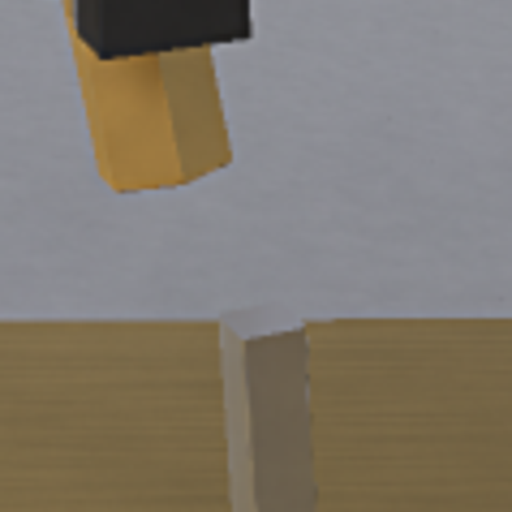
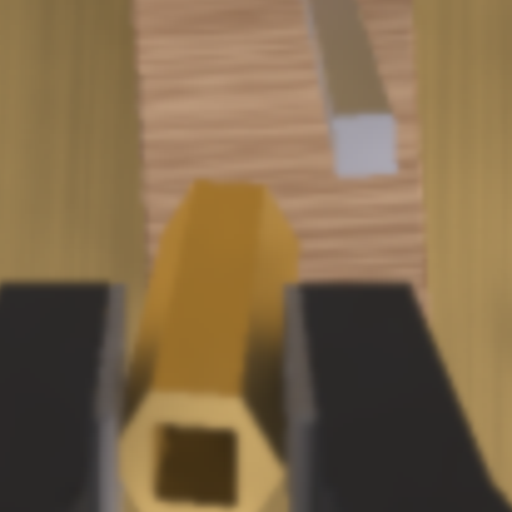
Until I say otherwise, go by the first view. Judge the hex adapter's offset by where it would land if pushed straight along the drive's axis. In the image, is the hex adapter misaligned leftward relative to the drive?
Yes

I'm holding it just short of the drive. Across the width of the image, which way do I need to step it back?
To the right.

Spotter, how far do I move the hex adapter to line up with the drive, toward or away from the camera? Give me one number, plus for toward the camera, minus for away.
+12.7 mm

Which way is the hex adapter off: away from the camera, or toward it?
away

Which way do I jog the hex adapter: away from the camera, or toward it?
toward

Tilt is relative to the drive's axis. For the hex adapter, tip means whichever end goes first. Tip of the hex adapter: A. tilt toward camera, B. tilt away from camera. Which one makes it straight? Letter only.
B

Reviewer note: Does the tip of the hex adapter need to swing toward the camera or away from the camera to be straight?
The tip needs to swing 5° away from the camera.

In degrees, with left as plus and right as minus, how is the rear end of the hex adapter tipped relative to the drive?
+7°

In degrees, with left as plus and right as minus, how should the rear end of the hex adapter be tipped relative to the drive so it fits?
-7°

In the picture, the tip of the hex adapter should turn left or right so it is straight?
left
